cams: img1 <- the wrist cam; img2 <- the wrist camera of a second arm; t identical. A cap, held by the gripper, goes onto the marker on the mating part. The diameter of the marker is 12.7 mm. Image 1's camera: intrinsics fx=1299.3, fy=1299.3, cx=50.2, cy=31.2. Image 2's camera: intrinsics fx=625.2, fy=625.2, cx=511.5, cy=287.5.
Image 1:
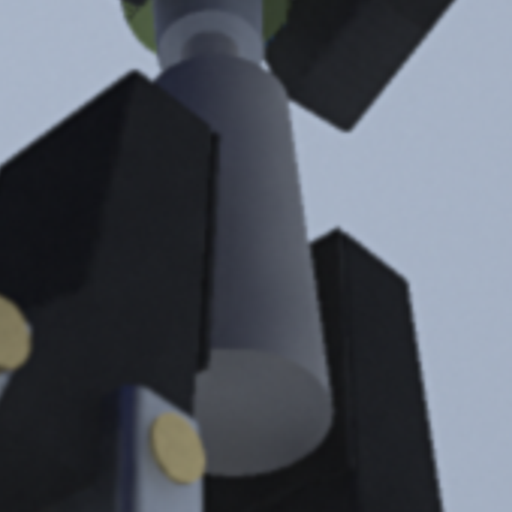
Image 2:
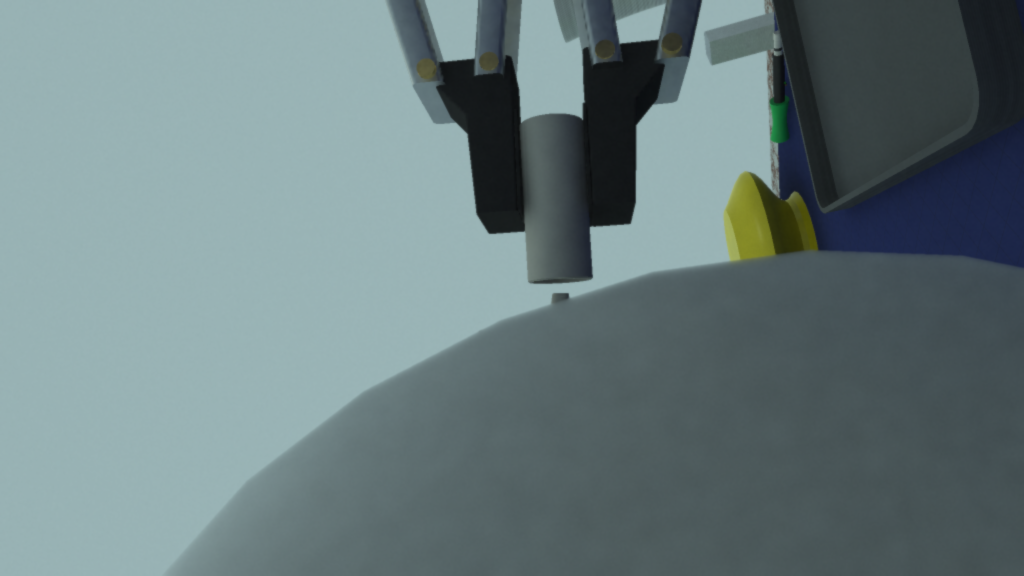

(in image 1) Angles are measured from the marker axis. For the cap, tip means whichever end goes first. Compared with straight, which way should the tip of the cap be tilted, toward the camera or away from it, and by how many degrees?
Away from the camera, 2.8°

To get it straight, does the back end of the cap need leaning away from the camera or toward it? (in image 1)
Toward the camera
